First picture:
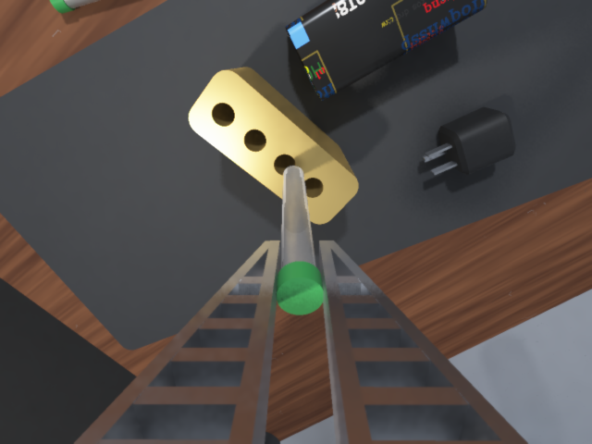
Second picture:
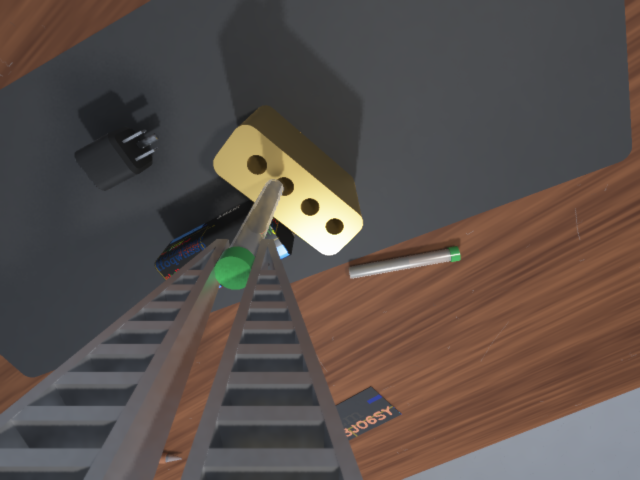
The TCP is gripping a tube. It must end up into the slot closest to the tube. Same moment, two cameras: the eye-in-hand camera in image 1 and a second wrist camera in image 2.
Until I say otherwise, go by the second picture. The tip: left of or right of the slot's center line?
left
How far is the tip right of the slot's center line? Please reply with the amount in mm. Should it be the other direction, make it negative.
-4.8
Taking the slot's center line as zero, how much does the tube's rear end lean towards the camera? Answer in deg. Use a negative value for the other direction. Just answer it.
2
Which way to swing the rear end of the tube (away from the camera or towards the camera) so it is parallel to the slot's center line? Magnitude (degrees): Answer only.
away, 2°
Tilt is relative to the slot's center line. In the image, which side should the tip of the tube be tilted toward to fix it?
Left
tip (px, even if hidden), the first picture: (293, 175)
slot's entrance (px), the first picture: (284, 165)
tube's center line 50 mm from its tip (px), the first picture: (296, 225)
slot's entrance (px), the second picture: (284, 186)
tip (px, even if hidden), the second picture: (274, 187)
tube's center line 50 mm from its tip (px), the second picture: (256, 225)
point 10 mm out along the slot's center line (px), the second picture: (282, 193)
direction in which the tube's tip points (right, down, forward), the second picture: [0.03, -0.43, 0.90]
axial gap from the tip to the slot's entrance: 8.5 mm
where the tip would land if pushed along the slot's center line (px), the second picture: (276, 182)
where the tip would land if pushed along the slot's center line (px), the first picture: (293, 169)
